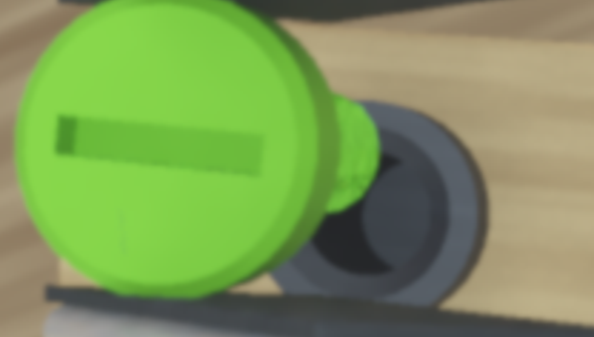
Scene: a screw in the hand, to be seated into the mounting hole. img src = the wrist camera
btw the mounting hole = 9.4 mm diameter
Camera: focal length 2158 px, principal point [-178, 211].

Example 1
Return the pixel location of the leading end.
[317, 150]
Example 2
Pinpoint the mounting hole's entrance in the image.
[361, 212]
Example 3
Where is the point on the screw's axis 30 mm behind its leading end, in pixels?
[192, 146]
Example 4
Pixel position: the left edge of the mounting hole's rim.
[298, 213]
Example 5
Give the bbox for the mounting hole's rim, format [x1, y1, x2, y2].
[298, 149, 425, 276]
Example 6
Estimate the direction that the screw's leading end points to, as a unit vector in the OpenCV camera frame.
[0.42, -0.02, 0.91]
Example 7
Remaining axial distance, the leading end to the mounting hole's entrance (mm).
Can't tell exactly from nearly end-on: probably 19 to 36 mm. A side view would help.
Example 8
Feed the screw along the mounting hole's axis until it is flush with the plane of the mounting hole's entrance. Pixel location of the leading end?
[396, 164]
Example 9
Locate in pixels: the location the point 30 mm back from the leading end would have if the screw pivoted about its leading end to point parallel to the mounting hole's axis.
[172, 126]
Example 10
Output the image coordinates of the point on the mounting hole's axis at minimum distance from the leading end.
[277, 206]
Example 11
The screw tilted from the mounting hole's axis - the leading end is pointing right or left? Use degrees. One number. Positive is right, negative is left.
-2
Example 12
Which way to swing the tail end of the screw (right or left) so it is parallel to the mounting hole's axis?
left
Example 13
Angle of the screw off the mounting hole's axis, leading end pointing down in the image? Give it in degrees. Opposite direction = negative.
-2
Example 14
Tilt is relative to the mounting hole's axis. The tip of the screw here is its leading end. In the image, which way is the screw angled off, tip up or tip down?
Tip up
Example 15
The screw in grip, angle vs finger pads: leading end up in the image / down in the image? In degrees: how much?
up, 2°
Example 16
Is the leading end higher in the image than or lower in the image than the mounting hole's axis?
higher
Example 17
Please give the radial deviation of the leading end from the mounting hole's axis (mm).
4 mm
